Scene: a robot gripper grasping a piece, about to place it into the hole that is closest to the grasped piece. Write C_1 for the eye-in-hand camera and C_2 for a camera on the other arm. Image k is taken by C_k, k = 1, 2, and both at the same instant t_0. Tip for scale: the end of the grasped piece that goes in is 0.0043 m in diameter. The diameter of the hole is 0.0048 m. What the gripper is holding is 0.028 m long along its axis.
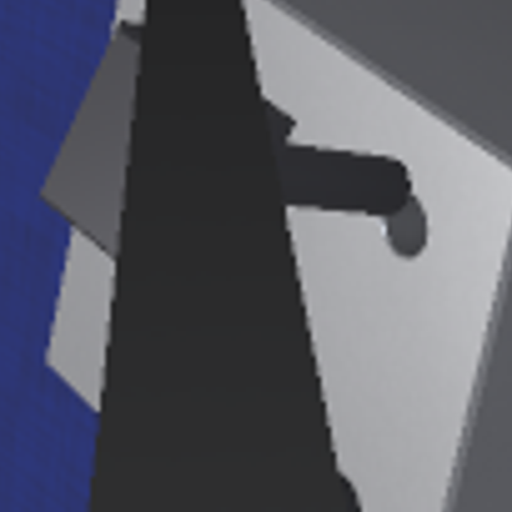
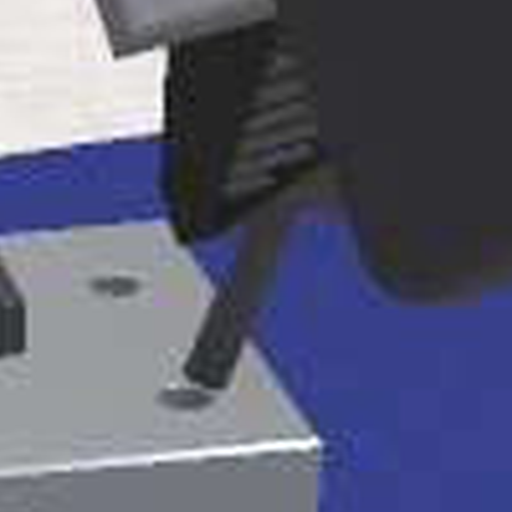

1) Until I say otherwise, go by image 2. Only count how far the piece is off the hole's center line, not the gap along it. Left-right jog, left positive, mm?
1.6 mm
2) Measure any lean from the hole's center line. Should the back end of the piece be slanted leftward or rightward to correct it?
It should be slanted leftward.
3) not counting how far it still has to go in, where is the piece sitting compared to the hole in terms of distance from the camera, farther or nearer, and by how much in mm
farther, 2.4 mm
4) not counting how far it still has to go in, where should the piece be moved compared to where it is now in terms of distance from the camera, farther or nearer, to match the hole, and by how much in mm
nearer, 2.4 mm
